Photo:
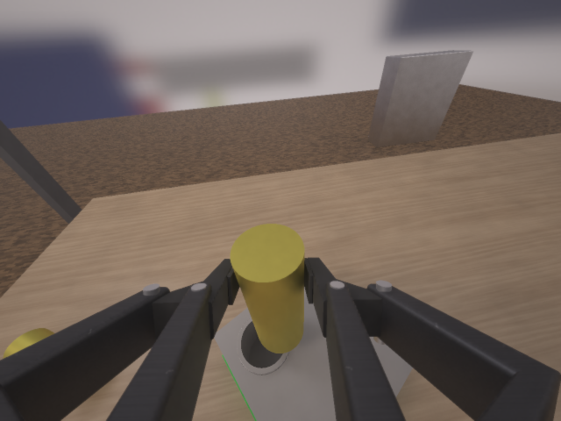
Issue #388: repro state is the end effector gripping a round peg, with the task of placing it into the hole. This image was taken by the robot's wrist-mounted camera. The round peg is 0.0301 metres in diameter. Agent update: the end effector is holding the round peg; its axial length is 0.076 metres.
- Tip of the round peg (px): (280, 326)
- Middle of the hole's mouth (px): (263, 340)
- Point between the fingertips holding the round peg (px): (272, 270)
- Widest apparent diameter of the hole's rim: 52 px
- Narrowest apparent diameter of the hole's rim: 44 px
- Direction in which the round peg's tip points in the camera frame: [0.07, 0.77, 0.63]
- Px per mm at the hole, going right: 1.5
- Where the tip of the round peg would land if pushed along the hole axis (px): (281, 333)
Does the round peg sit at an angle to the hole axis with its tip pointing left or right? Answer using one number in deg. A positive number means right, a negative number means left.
0
